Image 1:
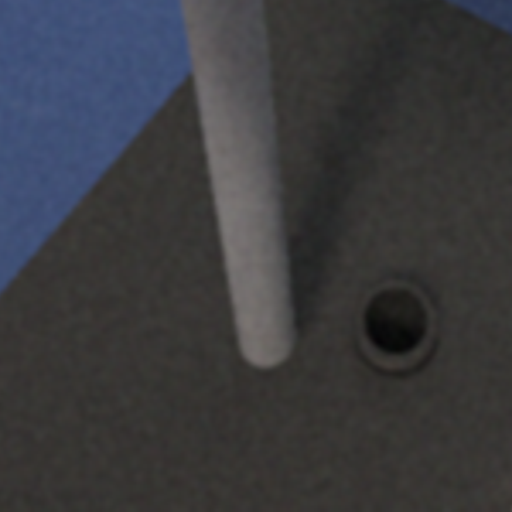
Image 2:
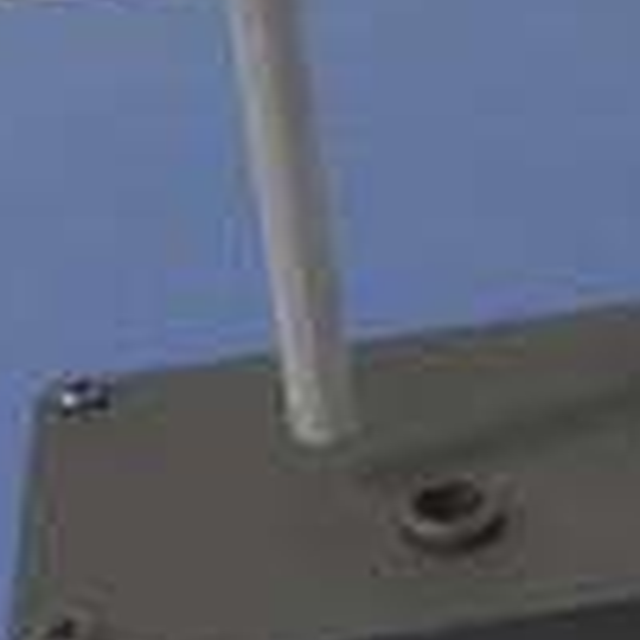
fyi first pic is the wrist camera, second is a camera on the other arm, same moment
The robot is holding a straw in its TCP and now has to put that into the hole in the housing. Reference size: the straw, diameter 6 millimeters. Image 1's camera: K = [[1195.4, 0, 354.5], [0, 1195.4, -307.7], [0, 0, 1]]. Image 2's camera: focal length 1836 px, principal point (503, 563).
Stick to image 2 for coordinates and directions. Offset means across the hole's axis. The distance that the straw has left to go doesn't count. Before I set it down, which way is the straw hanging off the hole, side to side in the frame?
Left
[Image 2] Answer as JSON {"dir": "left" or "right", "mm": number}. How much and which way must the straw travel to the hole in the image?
{"dir": "right", "mm": 10.8}
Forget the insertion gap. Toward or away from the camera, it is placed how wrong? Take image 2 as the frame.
Too far away from the camera
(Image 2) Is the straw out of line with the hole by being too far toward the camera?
No
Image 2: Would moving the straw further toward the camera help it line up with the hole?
Yes
